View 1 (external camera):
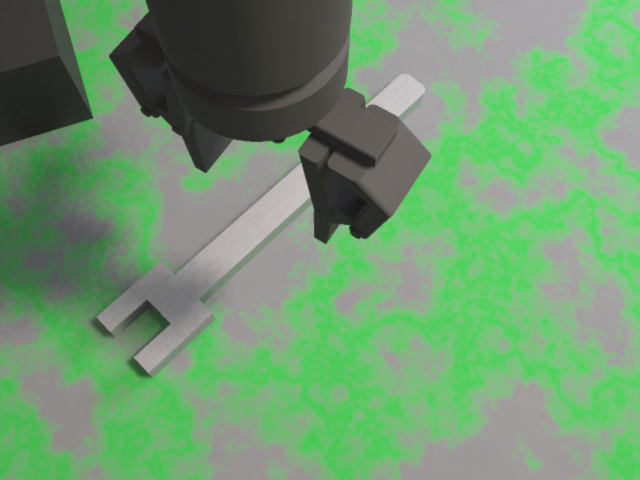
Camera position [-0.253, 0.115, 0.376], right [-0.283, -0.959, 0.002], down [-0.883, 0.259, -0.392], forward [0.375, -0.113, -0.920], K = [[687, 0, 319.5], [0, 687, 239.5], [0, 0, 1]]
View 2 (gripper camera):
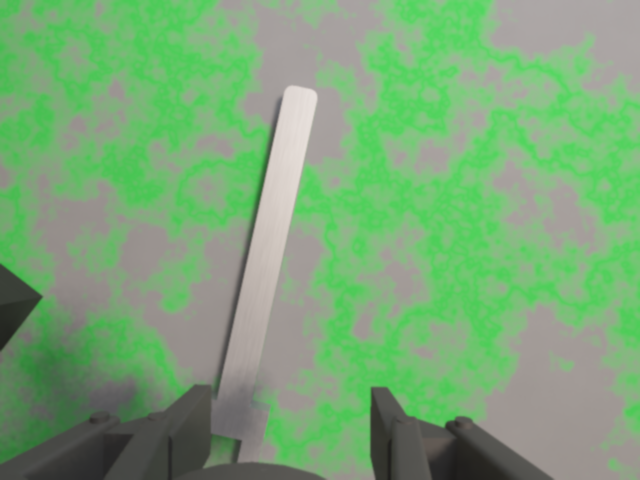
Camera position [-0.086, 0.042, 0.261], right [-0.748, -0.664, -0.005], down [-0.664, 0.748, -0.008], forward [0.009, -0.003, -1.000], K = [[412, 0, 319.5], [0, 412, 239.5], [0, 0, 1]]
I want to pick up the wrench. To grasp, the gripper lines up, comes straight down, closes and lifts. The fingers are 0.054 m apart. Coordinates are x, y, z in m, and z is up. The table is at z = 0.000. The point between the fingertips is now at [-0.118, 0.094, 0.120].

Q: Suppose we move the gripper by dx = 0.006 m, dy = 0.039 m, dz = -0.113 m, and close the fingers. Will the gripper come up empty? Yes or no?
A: Yes
